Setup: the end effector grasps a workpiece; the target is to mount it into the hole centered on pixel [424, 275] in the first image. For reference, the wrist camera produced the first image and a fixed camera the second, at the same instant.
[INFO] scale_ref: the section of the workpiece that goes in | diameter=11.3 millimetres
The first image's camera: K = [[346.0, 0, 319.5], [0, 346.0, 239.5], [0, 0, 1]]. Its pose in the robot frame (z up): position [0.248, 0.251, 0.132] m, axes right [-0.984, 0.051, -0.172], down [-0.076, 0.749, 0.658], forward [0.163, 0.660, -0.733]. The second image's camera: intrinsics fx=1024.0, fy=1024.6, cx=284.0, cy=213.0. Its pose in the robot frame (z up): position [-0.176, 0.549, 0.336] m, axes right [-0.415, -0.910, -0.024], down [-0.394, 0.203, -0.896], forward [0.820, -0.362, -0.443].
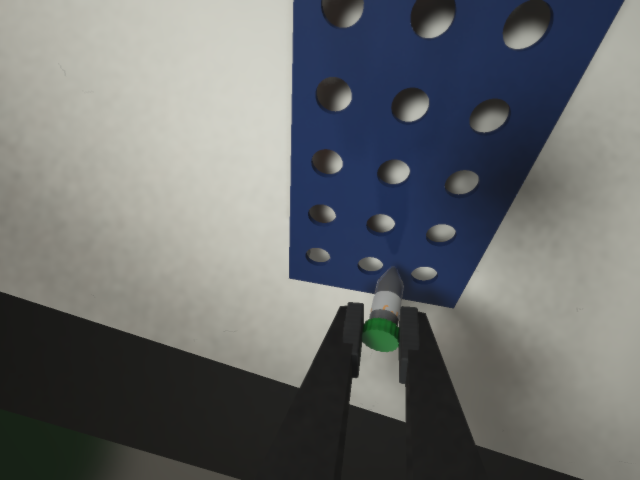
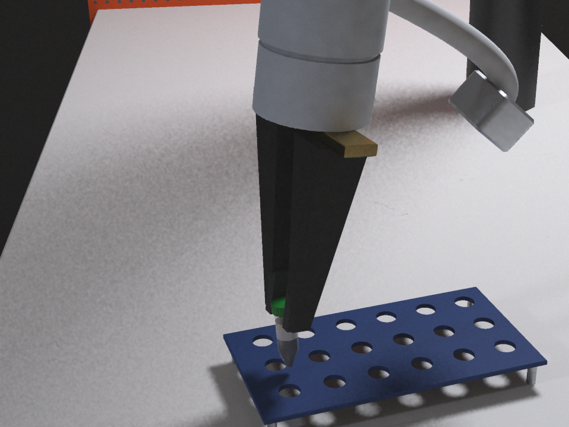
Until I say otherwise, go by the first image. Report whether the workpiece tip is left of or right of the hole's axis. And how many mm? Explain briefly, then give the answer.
Tip at [393, 268], hole at [424, 275]
Gap along the axis ≈ 3.6 mm
Pushed straight in, it lands at [393, 262]
Its miss has a component of 30.3 px left
Scale that way ≈ 2.25 px/mm
Offset = 30.3 / 2.25 = 13.5 mm
=> 13.5 mm left

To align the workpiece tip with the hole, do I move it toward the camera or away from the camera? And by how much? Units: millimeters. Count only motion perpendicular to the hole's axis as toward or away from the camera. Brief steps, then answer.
The first image: tip at [393, 268], hole at [424, 275]
The second image: tip at [289, 367], hole at [289, 390]
Let g be the gap along the axis, d the offset away from the first image's camera, and s the offset to the right in the first image
s ≈ -13.5 mm
In the first image it looks -3.9 mm out along the axis: 0.73 g + 0.68 d + 0.04 s = -3.9
In the second image it looks 12.4 mm out along the axis: 0.81 g - 0.31 d - 0.5 s = 12.4
Solving: g = 3.6 mm, d = -8.8 mm
=> 8.8 mm away

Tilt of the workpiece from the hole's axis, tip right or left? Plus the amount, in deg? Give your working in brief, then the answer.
Tip at [393, 268]
30 mm back along its center line: [383, 322]
If it were straight, that would be at [392, 324]
The difference has a component of 9.2 px left
At about 2.64 px/mm, that's 9.2 / 2.64 = 3.5 mm
Its tail end leans asin(3.5 / 30) = 7° that way, so its tip points right
=> 7° right
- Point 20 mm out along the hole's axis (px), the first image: [426, 310]
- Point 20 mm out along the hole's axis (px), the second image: [288, 358]
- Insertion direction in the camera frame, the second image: [0.02, 0.90, 0.44]
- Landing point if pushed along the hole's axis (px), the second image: [290, 372]

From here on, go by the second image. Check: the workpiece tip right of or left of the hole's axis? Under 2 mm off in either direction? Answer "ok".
ok

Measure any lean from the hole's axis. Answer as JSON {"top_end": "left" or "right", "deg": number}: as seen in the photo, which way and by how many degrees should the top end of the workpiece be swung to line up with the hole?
{"top_end": "right", "deg": 3}
